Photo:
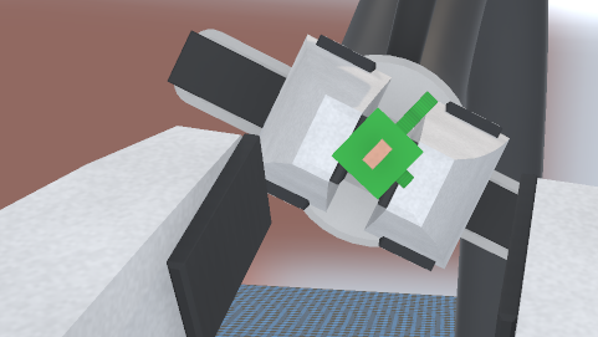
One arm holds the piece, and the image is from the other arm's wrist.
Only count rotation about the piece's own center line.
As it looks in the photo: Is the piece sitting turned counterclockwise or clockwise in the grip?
clockwise

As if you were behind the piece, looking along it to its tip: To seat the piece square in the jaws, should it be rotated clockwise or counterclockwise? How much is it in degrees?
18° clockwise

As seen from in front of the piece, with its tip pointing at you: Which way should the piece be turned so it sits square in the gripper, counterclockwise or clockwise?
counterclockwise

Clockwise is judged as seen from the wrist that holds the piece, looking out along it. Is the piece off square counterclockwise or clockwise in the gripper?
counterclockwise
